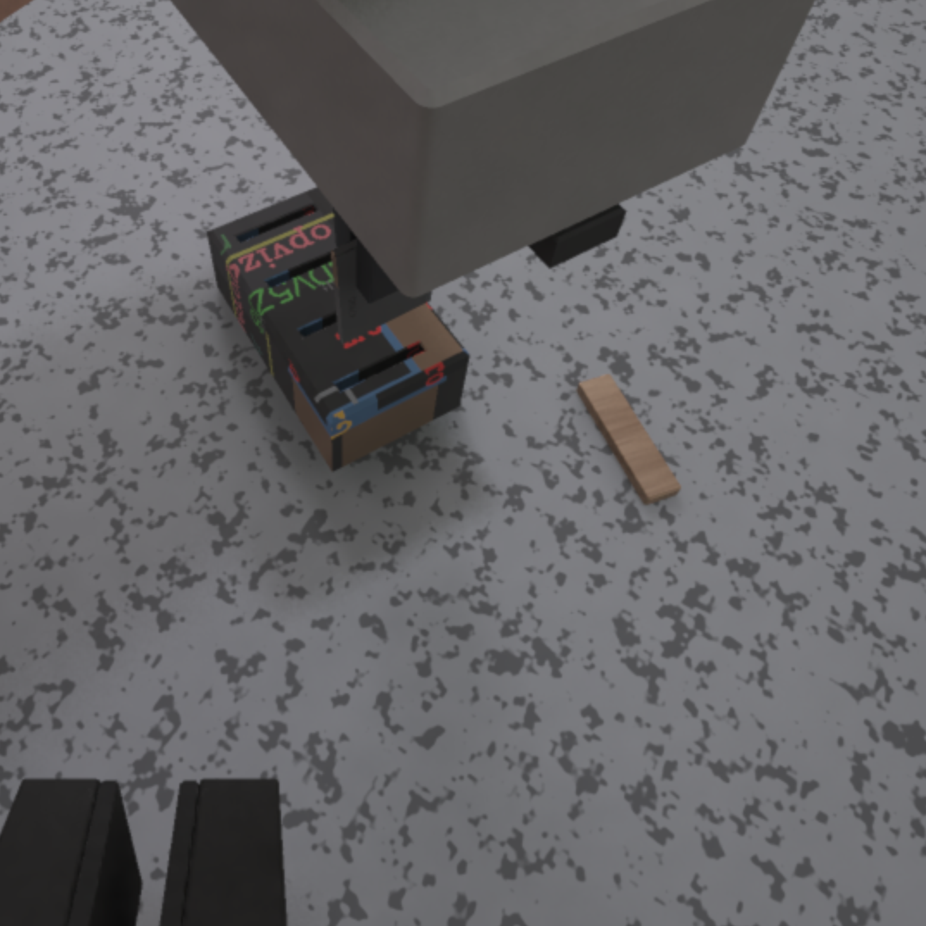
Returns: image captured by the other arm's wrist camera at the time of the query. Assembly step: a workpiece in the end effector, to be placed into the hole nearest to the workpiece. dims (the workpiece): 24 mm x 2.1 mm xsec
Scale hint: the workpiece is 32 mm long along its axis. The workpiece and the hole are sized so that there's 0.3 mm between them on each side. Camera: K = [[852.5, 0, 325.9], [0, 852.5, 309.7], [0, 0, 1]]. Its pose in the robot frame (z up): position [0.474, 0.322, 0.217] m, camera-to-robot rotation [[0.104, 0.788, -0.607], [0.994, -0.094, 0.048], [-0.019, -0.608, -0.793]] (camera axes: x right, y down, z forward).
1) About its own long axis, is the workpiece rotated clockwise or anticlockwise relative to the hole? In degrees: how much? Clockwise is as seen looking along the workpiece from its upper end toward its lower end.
0°

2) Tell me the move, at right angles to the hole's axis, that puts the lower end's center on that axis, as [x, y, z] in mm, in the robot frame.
[2.4, -1.0, 0.0]

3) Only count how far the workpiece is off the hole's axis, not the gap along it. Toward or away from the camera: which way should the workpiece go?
Toward the camera

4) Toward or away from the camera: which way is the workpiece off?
Away from the camera

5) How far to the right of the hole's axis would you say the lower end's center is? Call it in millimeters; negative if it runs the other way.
+1

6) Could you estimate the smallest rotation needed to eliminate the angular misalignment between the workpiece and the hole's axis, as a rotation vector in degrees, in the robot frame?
[-3, -1, 0]

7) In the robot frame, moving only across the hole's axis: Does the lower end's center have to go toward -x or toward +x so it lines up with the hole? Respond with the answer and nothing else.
+x

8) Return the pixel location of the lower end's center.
[385, 319]

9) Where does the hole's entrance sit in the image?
[380, 365]

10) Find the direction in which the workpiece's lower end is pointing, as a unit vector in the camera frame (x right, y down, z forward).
[0.06, 0.58, 0.81]

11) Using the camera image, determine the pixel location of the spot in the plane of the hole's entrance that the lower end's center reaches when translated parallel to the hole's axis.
[383, 357]

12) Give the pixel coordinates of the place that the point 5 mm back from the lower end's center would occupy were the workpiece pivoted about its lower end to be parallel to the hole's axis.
[386, 306]
